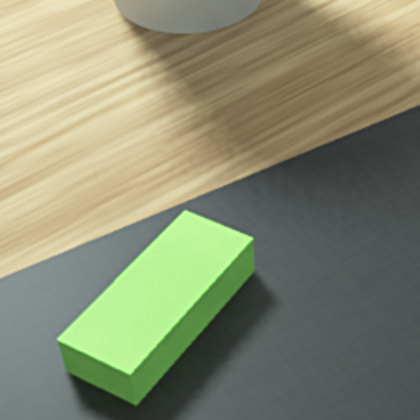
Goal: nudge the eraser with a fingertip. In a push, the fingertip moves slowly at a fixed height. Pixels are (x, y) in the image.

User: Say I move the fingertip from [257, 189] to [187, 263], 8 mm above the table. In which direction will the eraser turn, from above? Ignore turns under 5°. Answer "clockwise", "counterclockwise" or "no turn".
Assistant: no turn
